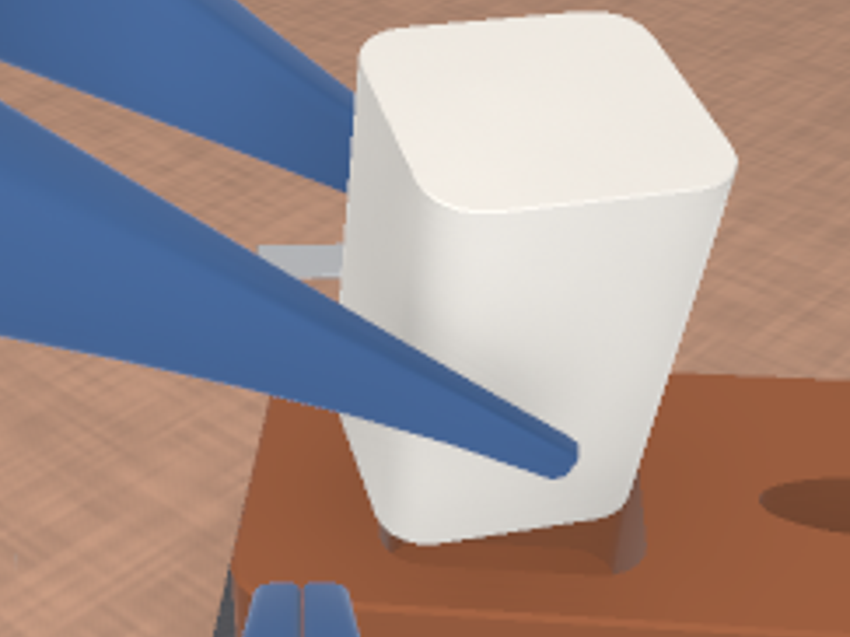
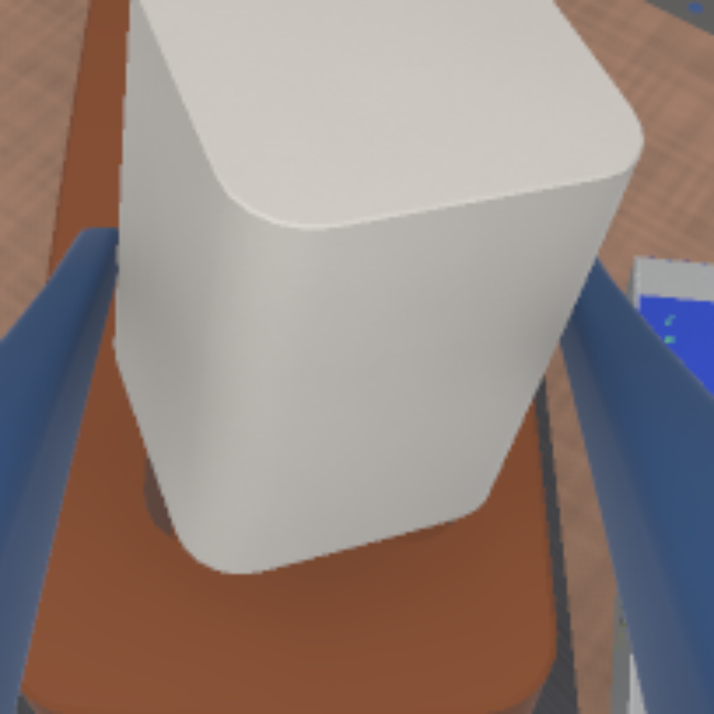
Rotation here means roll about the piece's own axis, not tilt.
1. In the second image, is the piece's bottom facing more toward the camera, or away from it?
Away
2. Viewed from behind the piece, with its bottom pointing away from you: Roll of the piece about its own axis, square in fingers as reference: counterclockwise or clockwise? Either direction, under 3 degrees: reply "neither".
Counterclockwise
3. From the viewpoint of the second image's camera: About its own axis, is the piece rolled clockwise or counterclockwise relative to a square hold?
Counterclockwise
